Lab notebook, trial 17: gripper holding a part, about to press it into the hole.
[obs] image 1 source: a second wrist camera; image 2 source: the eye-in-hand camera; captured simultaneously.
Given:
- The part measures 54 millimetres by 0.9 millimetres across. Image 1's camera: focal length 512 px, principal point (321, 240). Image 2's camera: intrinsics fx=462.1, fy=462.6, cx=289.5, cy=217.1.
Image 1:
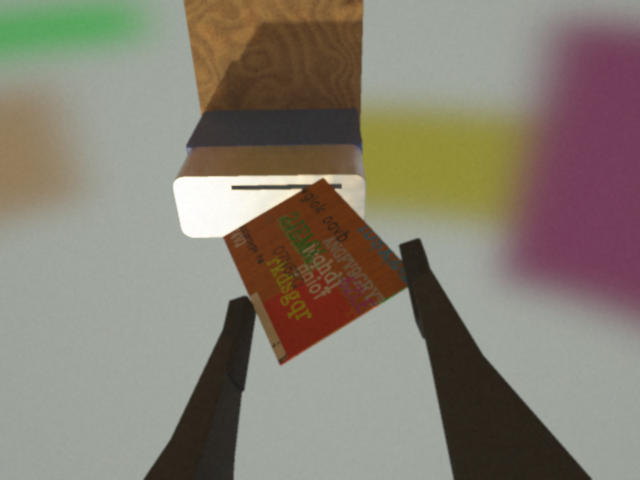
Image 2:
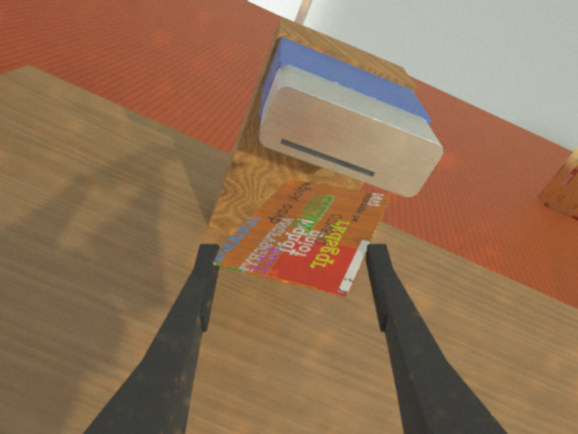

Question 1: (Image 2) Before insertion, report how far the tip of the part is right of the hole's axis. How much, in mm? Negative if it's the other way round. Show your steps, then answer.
Tip at (337, 187), hole at (328, 158)
Gap along the axis ≈ 24.6 mm
Pushed straight in, it lands at (333, 165)
Its miss has a component of 4.0 px right
Scale that way ≈ 1.82 px/mm
Offset = 4.0 / 1.82 = 2.2 mm
Answer: 2.2

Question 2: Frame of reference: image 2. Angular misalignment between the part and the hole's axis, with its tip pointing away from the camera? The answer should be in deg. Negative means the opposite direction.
11

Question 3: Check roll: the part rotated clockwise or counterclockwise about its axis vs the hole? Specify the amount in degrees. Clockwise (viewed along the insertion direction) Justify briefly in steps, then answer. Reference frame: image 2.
Across its tip, its midline runs from (290, 179) to (387, 196)
Matched to the hole, that would run from (294, 163) to (381, 212)
So it's rolled about 22° counterclockwise
Answer: 22° counterclockwise

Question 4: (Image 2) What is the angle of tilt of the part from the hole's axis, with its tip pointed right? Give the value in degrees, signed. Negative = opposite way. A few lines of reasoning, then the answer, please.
Tip at (337, 187)
50 mm back along its center line: (305, 232)
If it were straight, that would be at (347, 248)
The difference has a component of 38.6 px left
At about 2.37 px/mm, that's 38.6 / 2.37 = 16.3 mm
Its rear end leans asin(16.3 / 50) = 19° that way, so its tip points right
Answer: 19

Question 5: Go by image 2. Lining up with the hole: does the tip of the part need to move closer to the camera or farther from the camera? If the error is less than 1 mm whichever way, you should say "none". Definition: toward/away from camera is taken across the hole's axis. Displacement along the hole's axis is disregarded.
closer

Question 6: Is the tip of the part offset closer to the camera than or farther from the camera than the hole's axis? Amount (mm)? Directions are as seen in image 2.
4.8 mm farther
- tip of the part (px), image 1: (273, 207)
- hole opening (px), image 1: (286, 187)
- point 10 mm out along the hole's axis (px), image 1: (285, 196)
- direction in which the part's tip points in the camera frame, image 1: [-0.37, -0.49, 0.79]
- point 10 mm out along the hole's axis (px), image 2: (329, 166)
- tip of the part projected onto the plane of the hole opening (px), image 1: (277, 182)
